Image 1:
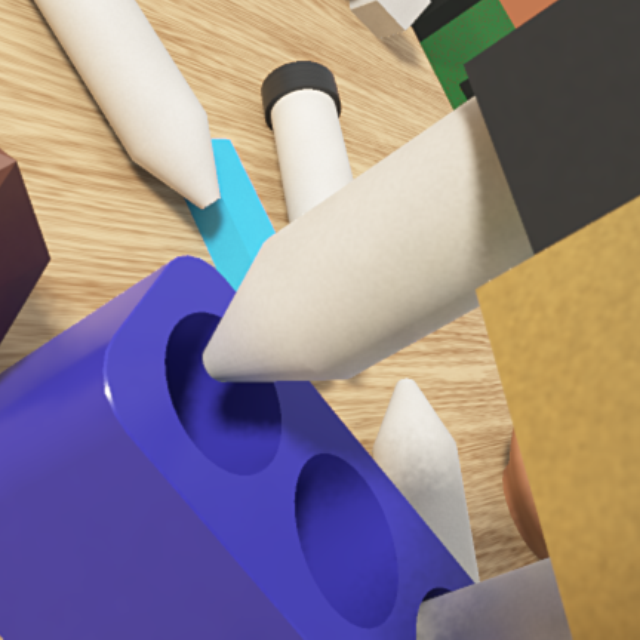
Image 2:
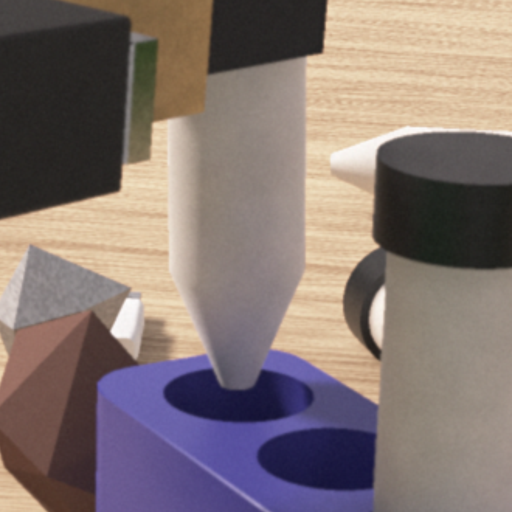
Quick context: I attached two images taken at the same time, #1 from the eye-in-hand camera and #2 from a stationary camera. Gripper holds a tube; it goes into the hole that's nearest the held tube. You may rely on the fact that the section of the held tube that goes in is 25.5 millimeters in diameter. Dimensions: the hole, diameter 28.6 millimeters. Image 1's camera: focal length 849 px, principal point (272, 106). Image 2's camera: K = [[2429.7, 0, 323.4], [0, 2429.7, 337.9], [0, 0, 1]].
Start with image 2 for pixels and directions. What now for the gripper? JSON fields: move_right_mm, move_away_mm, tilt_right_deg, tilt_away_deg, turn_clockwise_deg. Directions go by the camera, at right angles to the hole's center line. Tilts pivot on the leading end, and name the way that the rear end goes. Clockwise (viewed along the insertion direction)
{"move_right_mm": 0.3, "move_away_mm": -4.5, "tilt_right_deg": 2, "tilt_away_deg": -2, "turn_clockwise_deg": 0}
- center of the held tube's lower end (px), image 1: (216, 364)
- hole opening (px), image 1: (226, 389)
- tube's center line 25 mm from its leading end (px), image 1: (322, 298)
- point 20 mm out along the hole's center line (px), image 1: (314, 341)
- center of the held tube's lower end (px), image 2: (237, 383)
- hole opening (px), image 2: (238, 394)
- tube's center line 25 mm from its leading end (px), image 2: (237, 257)
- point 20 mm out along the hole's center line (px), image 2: (242, 293)
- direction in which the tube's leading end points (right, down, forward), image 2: [-0.01, 0.95, 0.32]
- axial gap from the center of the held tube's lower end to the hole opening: 0.3 mm
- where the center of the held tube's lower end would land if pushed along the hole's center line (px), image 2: (237, 385)
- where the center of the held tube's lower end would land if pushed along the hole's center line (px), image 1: (215, 364)
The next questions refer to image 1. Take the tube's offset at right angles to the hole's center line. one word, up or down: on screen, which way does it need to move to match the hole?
down
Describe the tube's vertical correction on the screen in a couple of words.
Move it down
